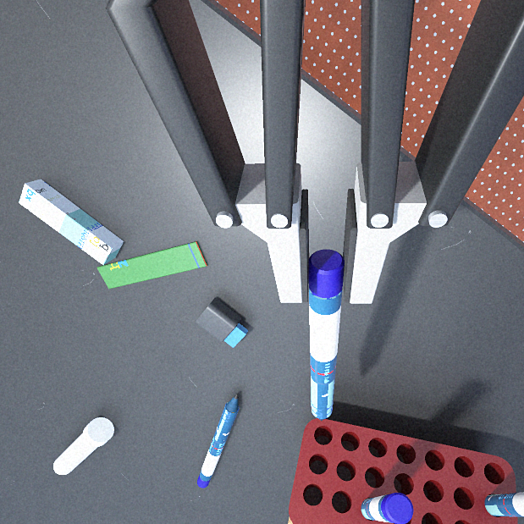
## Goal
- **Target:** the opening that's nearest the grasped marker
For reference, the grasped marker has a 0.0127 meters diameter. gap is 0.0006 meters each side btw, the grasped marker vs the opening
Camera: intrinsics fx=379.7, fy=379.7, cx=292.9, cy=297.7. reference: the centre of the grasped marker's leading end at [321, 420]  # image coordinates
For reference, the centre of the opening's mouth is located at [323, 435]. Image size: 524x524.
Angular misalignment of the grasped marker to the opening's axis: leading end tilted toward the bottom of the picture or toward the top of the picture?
Down

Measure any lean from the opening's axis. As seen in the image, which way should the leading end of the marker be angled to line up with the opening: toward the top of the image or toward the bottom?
top

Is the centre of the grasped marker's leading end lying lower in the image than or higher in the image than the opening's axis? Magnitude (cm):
Higher, 0.1 cm
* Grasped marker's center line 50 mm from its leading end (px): [322, 383]
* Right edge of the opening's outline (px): [332, 435]
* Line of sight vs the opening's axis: 9.5 deg
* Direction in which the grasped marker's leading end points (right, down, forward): [0.04, 0.64, 0.77]

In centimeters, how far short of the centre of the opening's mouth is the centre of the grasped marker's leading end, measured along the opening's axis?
Unclear from nearly end-on: about 3.2 to 6.3 cm. A look from the side would settle it.
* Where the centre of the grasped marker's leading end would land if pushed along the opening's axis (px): [320, 433]
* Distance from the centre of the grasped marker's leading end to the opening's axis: 0.2 cm
